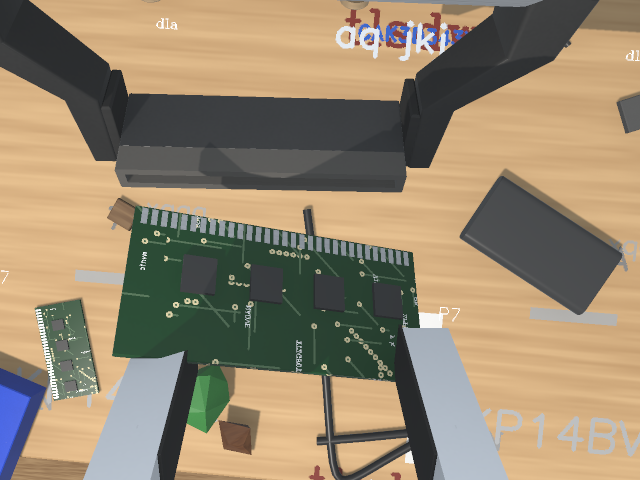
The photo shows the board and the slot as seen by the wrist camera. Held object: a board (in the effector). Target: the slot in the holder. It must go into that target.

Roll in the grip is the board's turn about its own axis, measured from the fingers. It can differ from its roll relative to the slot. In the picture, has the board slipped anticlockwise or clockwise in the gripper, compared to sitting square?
clockwise
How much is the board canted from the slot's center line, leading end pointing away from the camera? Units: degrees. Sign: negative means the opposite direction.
-1
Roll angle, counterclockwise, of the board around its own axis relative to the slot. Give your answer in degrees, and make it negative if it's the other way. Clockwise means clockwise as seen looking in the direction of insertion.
-18
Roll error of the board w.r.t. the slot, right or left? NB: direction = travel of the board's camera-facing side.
right
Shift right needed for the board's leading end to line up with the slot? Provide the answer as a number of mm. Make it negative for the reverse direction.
-5
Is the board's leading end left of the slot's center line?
no
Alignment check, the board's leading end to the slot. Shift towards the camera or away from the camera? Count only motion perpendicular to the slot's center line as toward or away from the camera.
away
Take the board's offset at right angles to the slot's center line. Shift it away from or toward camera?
Away
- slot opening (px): [262, 181]
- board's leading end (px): [283, 231]
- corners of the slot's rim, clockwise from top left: [124, 174], [397, 180], [395, 187], [127, 182]
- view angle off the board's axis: 61 degrees
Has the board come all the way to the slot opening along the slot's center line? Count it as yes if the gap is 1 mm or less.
no
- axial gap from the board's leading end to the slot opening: 17 mm
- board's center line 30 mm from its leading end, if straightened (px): [281, 362]
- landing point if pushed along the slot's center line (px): [285, 168]
